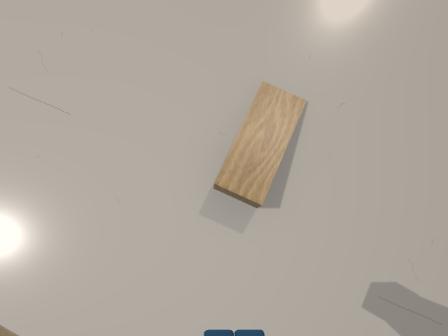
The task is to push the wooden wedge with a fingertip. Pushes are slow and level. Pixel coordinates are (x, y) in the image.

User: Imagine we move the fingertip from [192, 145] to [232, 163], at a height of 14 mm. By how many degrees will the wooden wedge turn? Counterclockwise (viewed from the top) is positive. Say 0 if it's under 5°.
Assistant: 18
